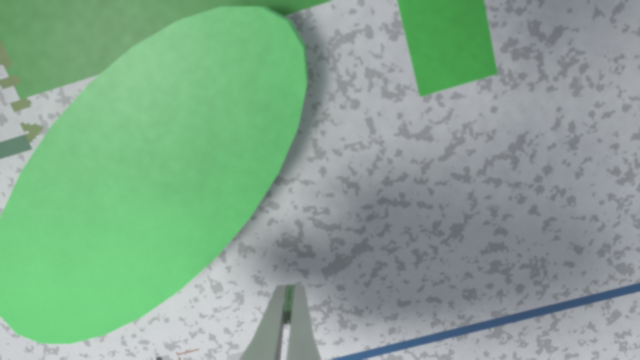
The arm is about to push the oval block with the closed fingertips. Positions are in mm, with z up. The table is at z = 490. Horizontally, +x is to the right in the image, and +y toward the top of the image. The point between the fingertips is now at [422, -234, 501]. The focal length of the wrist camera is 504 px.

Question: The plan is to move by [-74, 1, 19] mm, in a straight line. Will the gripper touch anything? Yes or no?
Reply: No
